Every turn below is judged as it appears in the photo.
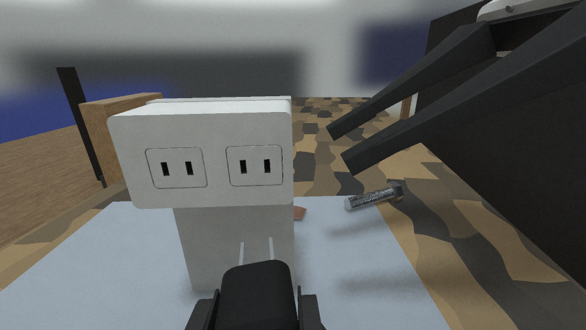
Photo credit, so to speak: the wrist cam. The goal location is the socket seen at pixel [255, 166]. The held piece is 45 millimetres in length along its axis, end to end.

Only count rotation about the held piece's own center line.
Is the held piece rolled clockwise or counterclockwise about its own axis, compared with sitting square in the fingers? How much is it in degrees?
counterclockwise, 5 degrees
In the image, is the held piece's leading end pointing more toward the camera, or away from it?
away
